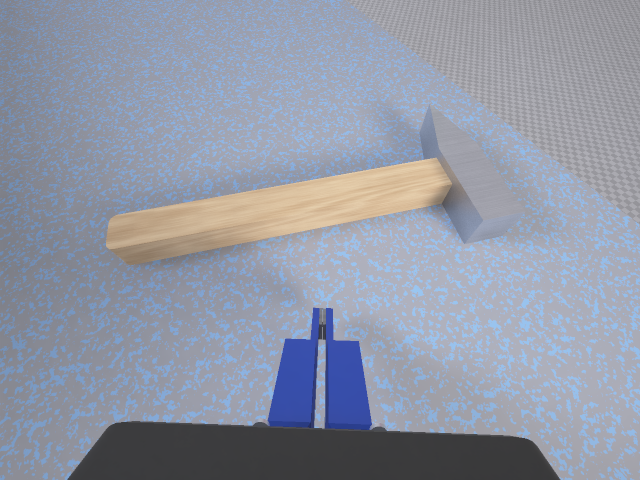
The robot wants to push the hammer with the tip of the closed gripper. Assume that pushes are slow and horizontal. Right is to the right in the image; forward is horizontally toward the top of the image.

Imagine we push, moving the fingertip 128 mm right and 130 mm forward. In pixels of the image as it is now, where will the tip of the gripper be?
[485, 151]

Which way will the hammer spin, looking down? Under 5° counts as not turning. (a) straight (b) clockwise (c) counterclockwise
c
